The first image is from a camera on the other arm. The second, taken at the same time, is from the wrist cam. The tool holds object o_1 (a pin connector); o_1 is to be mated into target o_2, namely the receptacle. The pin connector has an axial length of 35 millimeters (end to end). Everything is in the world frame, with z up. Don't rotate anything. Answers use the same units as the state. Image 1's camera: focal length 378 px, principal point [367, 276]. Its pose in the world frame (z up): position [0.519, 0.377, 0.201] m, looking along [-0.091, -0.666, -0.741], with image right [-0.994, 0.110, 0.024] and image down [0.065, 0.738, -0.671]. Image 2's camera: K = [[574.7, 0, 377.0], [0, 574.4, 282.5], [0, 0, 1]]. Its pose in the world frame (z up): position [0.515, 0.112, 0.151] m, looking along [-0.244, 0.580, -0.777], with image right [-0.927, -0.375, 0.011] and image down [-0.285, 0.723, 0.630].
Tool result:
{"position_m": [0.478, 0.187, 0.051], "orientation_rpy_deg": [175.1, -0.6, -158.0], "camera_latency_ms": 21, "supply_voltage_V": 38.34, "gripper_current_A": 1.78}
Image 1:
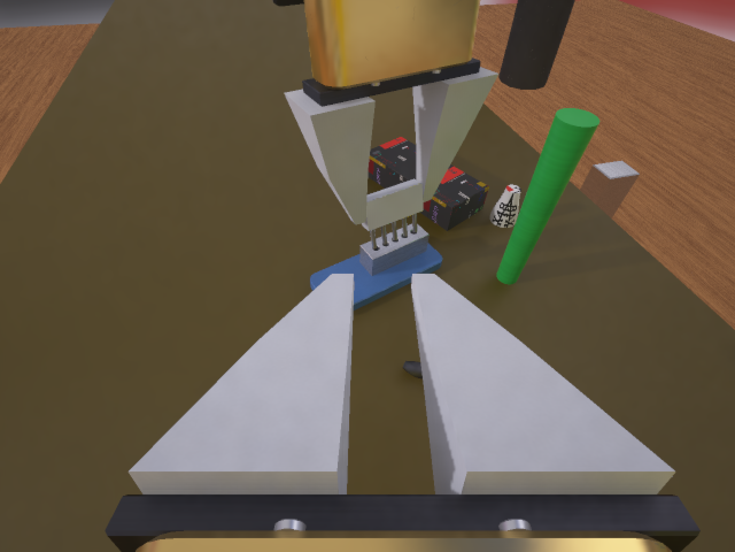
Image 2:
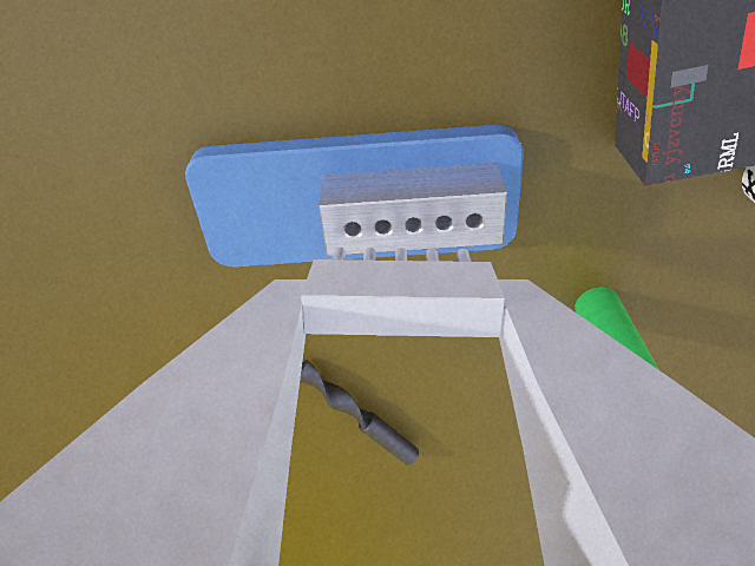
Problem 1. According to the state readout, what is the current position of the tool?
[0.478, 0.187, 0.051]
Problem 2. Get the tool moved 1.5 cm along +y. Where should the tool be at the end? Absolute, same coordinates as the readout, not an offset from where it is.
[0.478, 0.202, 0.051]
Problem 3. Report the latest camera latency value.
21 ms
